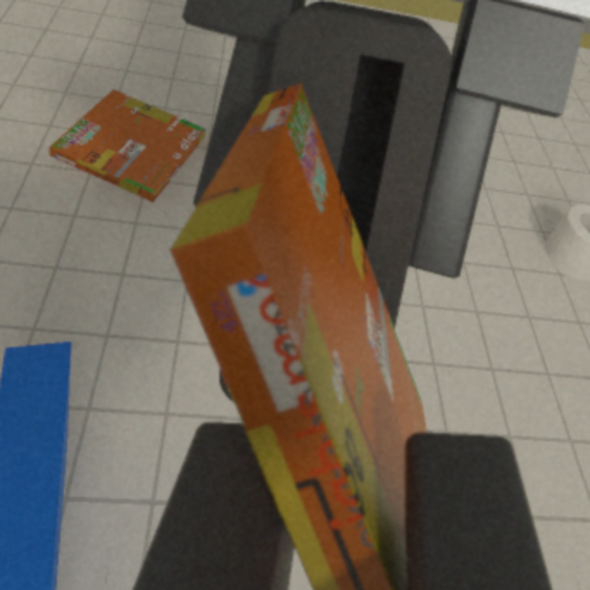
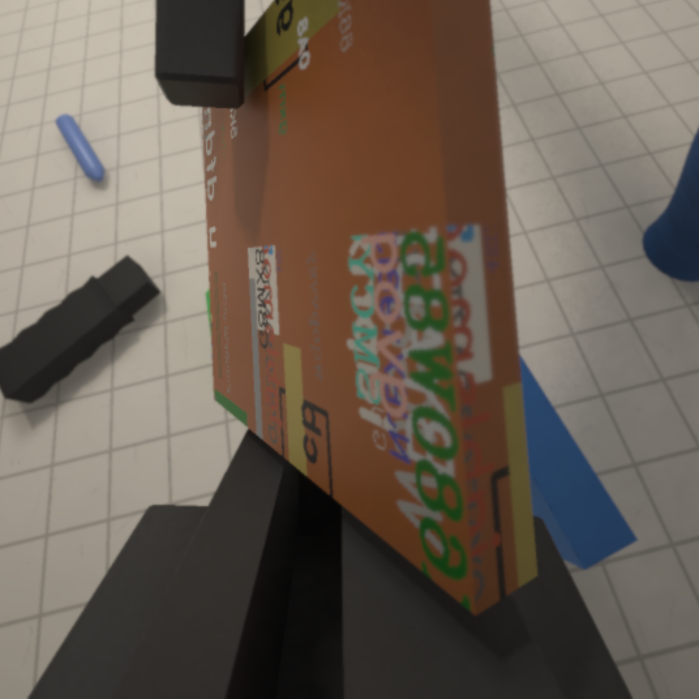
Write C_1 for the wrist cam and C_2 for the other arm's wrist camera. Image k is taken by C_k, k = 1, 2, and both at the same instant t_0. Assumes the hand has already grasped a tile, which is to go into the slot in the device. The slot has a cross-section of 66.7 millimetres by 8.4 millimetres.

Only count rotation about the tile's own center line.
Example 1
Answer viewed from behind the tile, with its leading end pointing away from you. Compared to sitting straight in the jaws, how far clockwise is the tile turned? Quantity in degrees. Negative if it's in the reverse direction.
-20
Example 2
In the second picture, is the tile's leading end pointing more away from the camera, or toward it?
away
